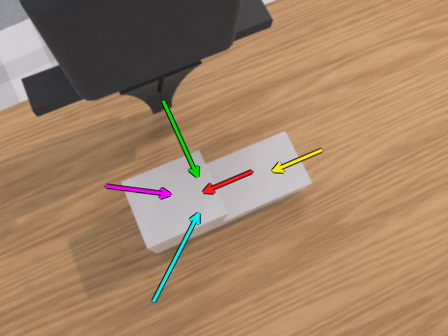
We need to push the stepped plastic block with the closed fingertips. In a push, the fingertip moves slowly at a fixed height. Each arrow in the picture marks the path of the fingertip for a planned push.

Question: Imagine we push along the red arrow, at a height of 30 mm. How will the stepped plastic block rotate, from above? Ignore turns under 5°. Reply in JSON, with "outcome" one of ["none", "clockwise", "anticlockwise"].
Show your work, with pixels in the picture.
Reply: The push goes from (251, 171) to (204, 191).
In the picture, it goes mostly left.
The center of mass is at (203, 196). Projected to the push's height, it's at (204, 191).
The push's line passes through the center of mass.
Pushing left, through the center of mass, slides it with almost no turn.
Answer: {"outcome": "none"}
